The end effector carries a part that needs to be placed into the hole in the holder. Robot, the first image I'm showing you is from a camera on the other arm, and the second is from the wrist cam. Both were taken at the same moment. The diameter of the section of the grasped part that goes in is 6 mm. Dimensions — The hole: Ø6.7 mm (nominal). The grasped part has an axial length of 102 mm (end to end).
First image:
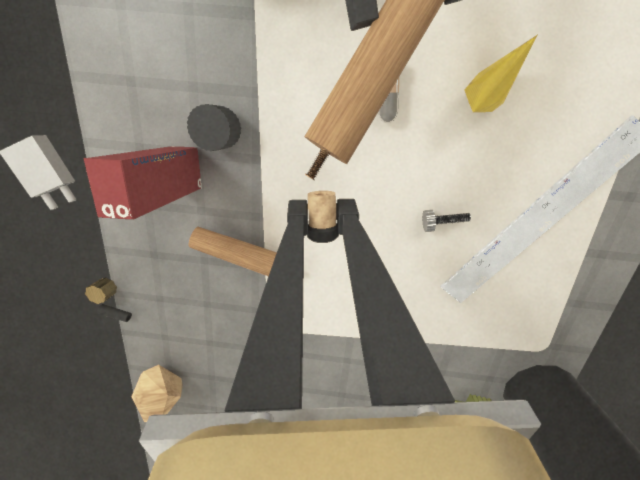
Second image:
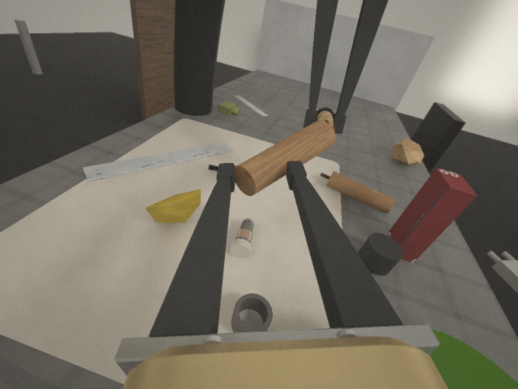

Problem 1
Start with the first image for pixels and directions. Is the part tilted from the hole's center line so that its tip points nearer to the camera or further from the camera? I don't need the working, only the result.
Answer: nearer
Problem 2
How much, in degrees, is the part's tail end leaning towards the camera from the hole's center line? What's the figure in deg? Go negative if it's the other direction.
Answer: -8
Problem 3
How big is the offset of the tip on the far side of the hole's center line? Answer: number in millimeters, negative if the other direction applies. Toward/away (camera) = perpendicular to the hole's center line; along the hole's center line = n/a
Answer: 1
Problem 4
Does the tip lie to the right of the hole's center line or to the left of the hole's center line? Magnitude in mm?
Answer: 6 mm left
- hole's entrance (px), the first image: (321, 193)
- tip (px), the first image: (309, 177)
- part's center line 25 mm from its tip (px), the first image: (336, 132)
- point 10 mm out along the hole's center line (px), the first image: (320, 173)
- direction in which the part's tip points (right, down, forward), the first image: [-0.53, 0.83, 0.19]
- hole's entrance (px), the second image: (325, 124)
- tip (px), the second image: (331, 129)
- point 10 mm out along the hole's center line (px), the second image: (325, 128)
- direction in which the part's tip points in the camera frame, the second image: [0.71, -0.47, 0.53]
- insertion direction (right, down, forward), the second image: [0.18, -0.57, 0.80]
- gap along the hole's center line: 8 mm
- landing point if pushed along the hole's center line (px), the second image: (331, 126)
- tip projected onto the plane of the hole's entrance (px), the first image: (310, 193)
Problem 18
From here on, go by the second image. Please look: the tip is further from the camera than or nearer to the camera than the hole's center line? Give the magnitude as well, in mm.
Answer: 3 mm further
